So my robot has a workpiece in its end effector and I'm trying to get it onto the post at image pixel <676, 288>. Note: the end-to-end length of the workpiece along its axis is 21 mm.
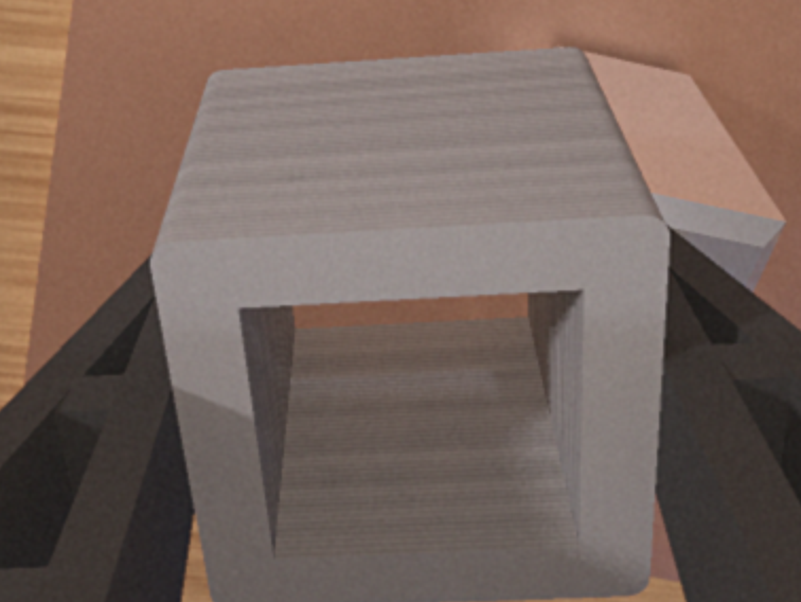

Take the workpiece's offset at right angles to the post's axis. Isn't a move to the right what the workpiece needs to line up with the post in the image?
Yes
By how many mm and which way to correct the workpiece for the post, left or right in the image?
16.3 mm right
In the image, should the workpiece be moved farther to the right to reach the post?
Yes
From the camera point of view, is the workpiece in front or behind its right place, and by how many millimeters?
In front, 10.9 mm
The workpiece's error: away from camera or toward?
Toward the camera.
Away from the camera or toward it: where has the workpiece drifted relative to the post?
Toward it
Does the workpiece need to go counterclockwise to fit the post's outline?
No
